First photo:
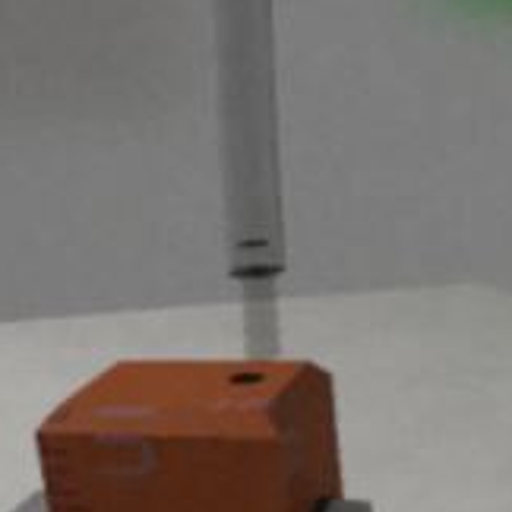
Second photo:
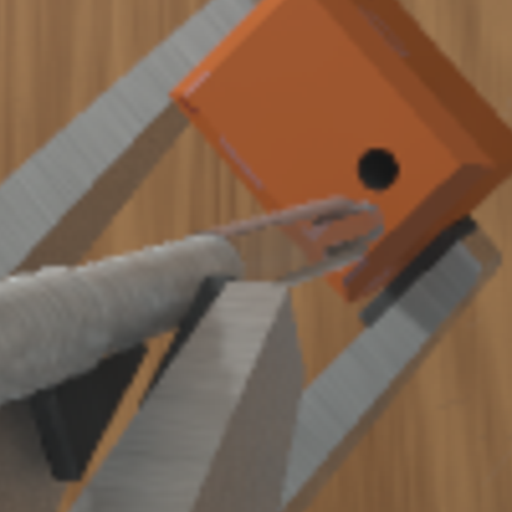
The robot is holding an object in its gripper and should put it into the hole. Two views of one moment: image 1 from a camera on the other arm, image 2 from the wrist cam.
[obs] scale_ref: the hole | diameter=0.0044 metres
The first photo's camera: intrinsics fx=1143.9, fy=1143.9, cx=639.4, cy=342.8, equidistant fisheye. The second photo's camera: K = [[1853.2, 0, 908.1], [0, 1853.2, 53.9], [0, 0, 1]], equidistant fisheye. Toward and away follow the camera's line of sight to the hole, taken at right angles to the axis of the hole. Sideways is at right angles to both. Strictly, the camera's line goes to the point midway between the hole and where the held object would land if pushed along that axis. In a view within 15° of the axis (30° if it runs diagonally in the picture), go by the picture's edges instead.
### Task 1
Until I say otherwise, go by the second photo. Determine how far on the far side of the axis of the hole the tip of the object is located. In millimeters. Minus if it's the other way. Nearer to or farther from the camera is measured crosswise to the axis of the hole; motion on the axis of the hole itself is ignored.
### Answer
1.5

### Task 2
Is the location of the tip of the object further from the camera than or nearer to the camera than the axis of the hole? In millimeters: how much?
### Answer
1.5 mm further

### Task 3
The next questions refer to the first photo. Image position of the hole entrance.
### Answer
(246, 378)

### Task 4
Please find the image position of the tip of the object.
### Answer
(263, 356)

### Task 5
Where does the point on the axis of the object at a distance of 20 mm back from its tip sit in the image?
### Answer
(248, 170)

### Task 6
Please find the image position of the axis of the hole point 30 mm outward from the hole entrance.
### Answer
(225, 108)

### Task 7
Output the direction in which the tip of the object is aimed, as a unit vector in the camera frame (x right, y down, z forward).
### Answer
[0.00, 0.96, 0.28]

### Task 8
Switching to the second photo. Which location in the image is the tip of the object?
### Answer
(366, 222)

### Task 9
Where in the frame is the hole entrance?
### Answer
(377, 169)

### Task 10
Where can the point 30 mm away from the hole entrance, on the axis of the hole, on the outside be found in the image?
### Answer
(283, 191)

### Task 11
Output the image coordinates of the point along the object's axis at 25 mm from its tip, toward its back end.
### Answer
(286, 248)

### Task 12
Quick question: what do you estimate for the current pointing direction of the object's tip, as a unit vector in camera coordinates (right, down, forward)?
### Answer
[-0.01, 0.00, 1.00]

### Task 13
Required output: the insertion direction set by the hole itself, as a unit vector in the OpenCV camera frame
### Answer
[-0.01, 0.00, 1.00]

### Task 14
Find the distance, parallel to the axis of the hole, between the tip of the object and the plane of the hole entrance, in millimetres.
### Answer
3.7 mm

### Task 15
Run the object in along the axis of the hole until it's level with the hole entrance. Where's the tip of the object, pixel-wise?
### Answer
(376, 219)

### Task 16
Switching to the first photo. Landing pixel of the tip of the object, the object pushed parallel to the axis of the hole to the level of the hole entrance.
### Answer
(266, 388)

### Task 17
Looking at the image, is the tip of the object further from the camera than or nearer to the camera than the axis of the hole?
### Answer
nearer

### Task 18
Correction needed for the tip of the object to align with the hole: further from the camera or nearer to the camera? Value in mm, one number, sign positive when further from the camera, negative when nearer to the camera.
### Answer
4.5

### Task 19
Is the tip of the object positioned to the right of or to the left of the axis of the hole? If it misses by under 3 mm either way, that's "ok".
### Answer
ok

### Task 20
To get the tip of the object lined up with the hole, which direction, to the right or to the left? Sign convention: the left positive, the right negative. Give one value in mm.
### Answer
2.1
